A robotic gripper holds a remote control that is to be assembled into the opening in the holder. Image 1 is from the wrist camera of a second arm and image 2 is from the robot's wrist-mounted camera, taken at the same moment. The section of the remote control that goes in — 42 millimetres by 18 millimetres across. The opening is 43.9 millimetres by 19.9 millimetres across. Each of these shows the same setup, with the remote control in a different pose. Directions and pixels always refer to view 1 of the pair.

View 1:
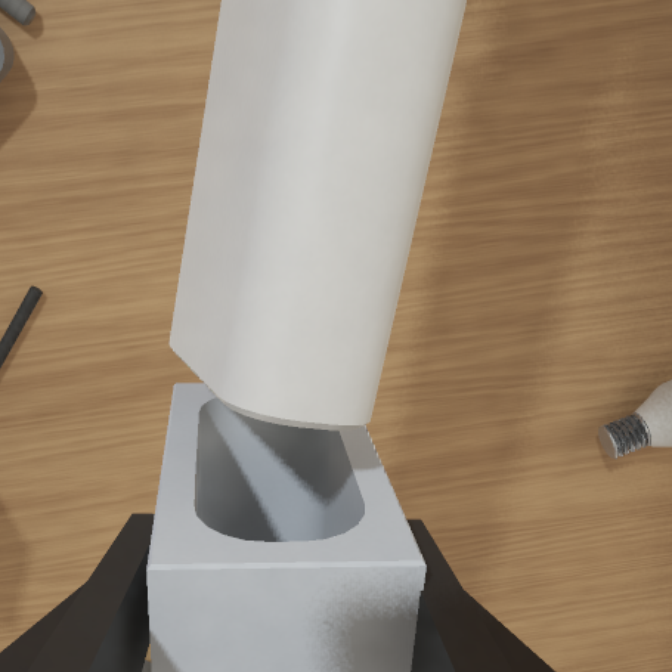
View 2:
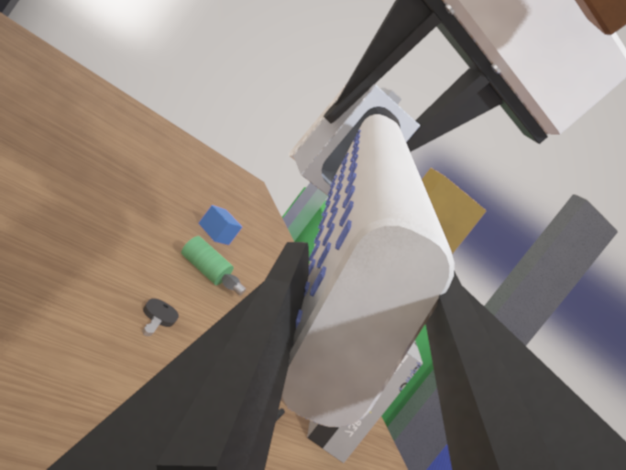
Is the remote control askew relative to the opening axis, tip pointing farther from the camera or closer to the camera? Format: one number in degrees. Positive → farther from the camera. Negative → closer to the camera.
-9
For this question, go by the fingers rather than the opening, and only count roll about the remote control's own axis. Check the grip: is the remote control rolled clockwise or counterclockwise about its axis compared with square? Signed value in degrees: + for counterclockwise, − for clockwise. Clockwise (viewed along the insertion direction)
-26
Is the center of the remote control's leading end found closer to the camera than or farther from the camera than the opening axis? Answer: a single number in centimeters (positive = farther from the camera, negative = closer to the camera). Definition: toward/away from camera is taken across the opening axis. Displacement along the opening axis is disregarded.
0.19
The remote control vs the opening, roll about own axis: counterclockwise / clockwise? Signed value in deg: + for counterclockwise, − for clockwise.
14

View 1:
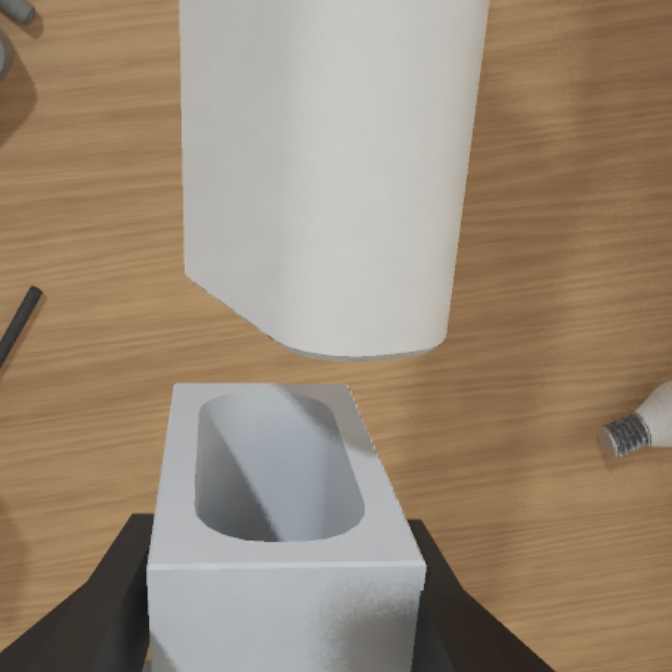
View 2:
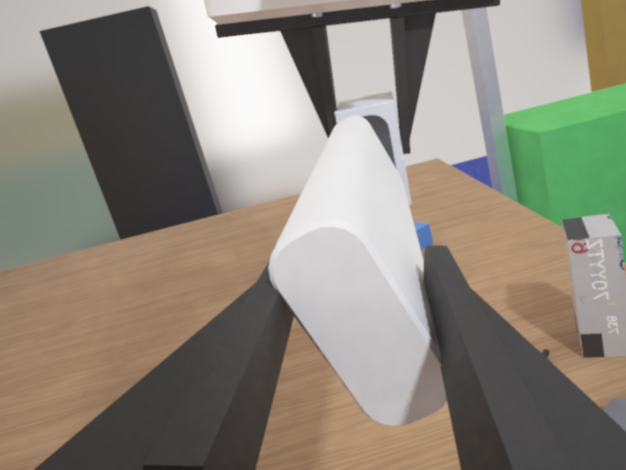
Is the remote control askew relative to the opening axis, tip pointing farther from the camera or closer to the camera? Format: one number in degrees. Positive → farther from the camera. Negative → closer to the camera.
0
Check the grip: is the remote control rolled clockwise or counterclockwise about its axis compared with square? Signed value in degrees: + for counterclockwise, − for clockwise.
32
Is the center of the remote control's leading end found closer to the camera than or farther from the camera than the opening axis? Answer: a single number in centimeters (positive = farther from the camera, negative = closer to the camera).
-0.46
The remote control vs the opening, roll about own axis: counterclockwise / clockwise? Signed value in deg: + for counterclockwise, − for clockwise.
20

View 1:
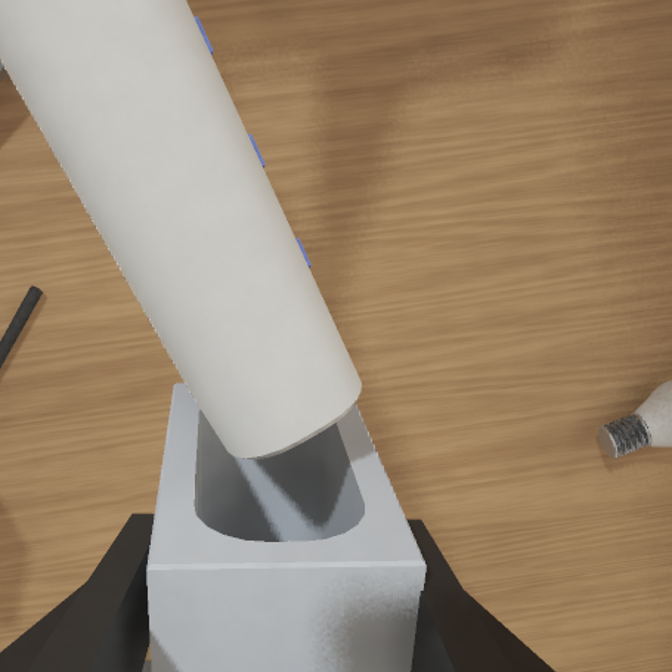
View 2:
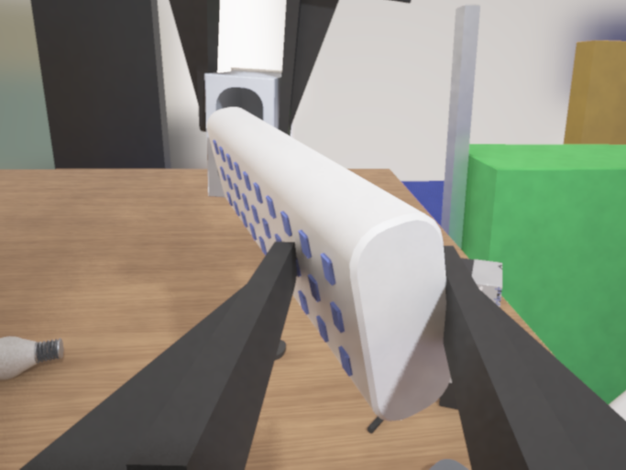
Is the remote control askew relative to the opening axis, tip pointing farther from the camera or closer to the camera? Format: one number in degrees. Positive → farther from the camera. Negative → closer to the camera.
2
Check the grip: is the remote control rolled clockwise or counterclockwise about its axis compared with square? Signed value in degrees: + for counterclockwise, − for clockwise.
10
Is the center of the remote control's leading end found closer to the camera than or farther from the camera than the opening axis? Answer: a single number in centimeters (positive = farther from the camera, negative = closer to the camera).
0.63
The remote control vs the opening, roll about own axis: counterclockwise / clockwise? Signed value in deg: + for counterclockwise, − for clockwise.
13
